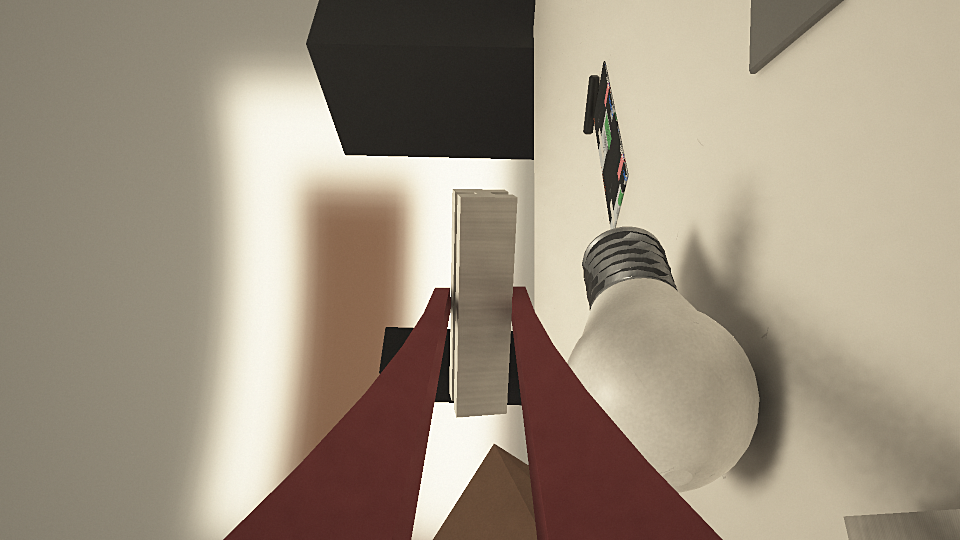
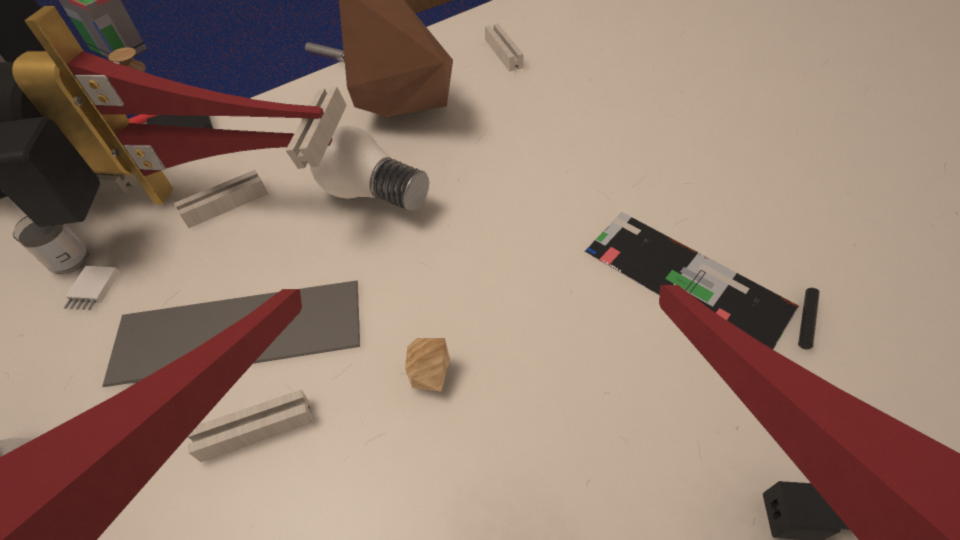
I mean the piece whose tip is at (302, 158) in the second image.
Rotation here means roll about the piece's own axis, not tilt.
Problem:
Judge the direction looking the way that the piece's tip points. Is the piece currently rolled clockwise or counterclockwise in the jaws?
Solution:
Clockwise
